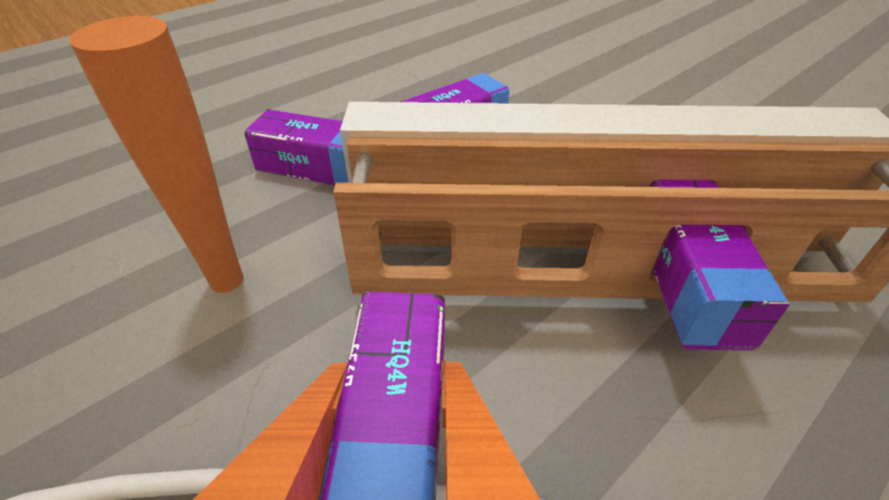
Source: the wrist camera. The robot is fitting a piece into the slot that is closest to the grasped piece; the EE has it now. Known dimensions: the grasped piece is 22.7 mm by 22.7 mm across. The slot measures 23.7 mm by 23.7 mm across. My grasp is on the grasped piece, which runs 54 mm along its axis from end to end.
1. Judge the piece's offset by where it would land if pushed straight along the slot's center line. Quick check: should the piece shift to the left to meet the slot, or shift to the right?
It should shift to the right.
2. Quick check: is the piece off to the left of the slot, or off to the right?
It's off to the left.
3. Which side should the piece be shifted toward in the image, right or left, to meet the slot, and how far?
Right, 1 mm
